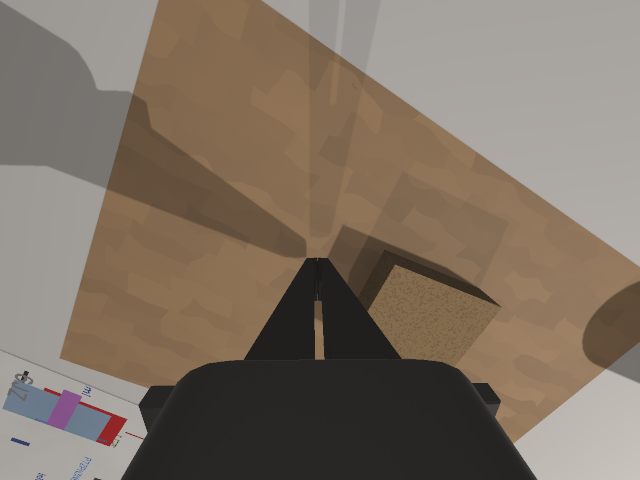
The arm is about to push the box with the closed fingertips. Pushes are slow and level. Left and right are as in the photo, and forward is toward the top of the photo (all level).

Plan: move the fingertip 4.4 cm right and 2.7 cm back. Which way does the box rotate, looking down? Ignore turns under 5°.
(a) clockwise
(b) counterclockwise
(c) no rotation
c
